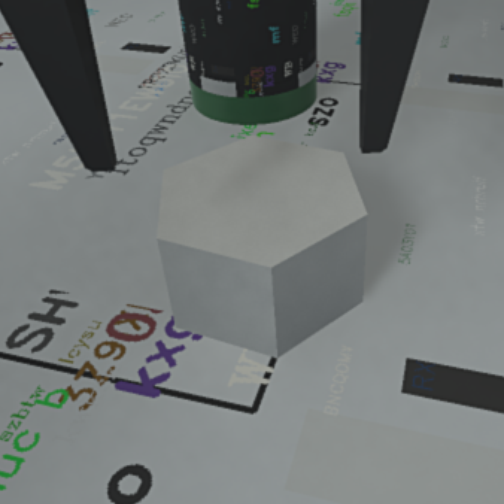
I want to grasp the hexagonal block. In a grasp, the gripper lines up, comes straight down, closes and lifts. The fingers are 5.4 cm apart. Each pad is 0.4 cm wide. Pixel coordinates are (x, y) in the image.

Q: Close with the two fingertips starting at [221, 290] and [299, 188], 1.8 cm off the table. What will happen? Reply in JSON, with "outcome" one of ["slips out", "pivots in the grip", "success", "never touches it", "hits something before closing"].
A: {"outcome": "hits something before closing"}
